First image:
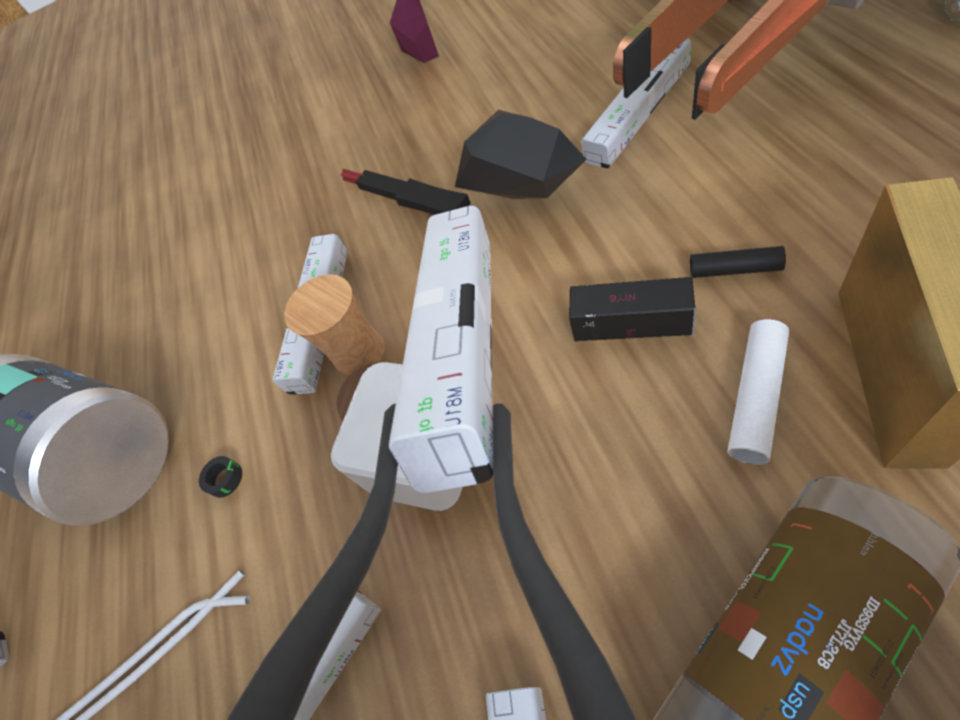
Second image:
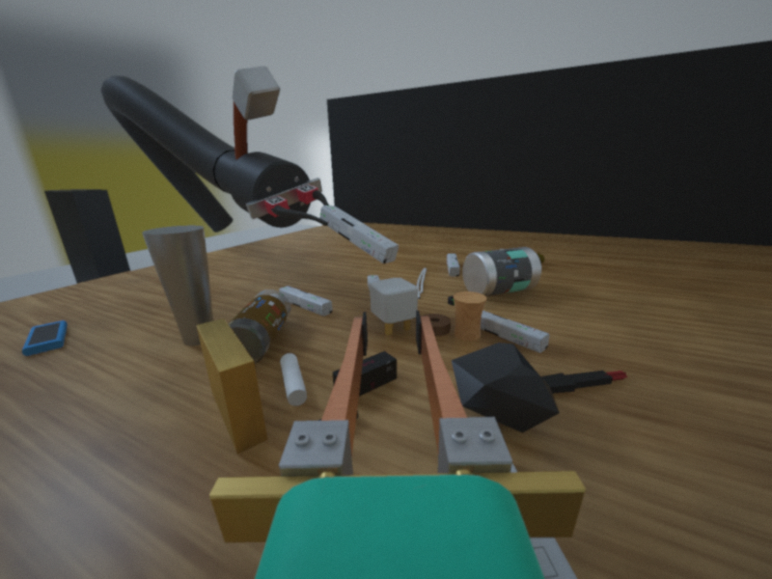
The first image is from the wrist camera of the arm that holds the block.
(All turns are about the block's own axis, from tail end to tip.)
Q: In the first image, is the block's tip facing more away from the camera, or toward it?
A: Away
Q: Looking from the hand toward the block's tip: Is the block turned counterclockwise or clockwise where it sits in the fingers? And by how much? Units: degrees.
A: Counterclockwise, 15.8°
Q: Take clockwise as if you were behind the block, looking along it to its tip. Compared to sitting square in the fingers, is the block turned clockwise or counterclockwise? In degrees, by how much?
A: Counterclockwise, 15.8°
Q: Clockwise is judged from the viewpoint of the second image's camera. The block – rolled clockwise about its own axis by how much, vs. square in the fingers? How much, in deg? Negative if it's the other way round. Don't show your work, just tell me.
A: 15.8
